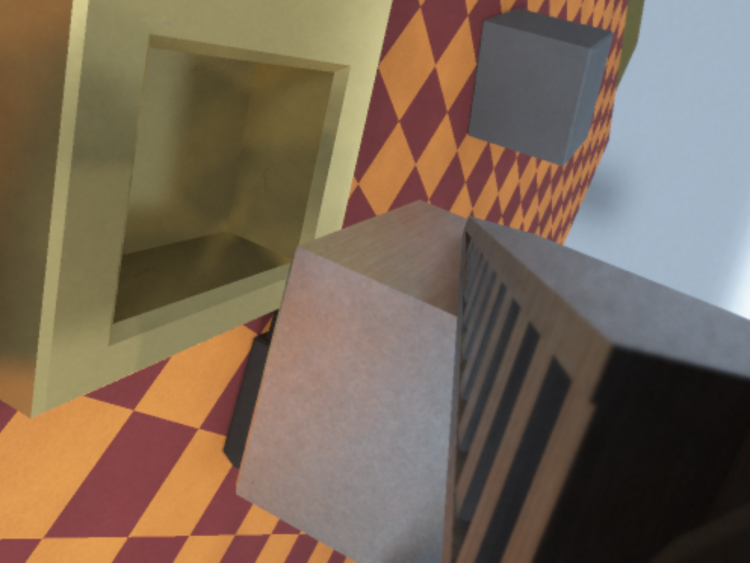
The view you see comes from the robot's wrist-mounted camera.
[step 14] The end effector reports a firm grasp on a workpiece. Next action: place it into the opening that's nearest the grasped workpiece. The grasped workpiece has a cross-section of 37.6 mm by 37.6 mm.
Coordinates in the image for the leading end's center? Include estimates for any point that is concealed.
[337, 323]
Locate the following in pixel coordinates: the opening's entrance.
[249, 183]
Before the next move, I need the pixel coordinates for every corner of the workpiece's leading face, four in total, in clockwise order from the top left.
[294, 247], [413, 202], [363, 370], [236, 483]
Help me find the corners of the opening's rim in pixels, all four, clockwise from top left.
[160, 51], [342, 75], [303, 264], [122, 329]
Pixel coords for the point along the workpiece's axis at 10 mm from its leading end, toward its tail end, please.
[391, 348]
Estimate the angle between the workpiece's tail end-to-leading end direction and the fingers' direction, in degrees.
67 deg
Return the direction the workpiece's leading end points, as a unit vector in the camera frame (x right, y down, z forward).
[-0.91, -0.35, 0.21]
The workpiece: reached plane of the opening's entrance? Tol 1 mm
No
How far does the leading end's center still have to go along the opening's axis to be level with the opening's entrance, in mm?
22.9 mm
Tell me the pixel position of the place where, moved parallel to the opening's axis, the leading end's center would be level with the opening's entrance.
[227, 272]
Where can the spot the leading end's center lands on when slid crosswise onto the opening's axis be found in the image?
[363, 229]
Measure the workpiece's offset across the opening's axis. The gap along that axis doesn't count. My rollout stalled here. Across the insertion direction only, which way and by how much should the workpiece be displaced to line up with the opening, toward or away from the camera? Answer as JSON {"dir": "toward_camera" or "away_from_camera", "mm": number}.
{"dir": "toward_camera", "mm": 6.0}
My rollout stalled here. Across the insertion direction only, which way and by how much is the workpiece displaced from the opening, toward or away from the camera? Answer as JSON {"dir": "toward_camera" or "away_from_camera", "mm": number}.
{"dir": "away_from_camera", "mm": 6.0}
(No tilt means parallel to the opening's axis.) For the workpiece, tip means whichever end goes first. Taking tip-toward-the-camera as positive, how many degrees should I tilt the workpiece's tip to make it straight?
-5 degrees
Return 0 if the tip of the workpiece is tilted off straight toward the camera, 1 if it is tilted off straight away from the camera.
0
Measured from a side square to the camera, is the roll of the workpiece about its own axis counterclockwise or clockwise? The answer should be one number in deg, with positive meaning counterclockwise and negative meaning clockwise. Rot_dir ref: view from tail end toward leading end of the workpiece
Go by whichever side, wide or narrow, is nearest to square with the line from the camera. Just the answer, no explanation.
32
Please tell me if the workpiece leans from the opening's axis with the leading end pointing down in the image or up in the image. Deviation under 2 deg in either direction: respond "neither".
neither
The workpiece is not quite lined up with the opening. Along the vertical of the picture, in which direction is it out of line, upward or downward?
Downward
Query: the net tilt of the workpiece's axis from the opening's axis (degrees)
5 deg
